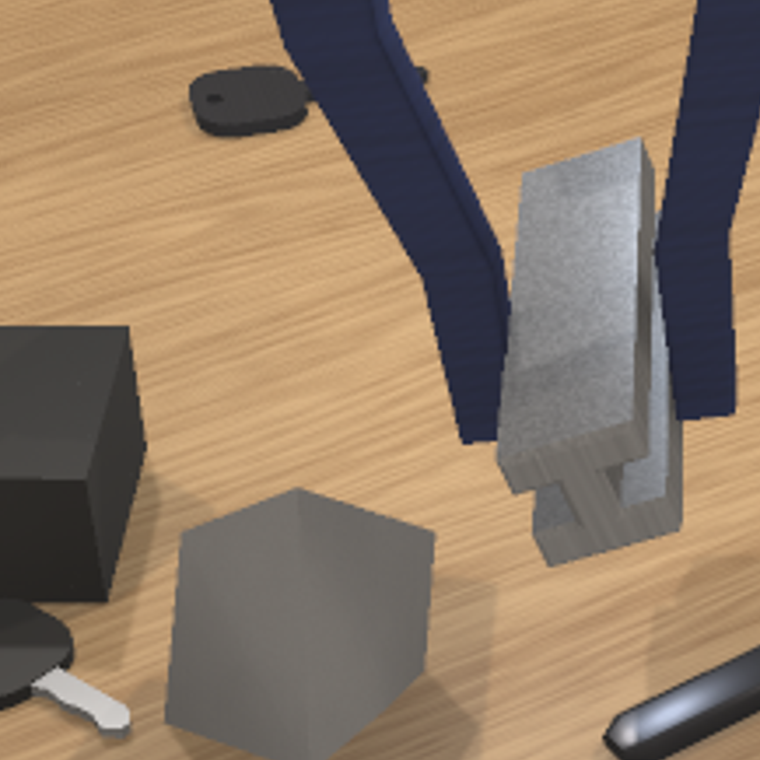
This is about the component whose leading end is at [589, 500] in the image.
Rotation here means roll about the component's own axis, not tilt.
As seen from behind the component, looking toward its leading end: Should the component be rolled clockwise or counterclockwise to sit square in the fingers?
Counterclockwise
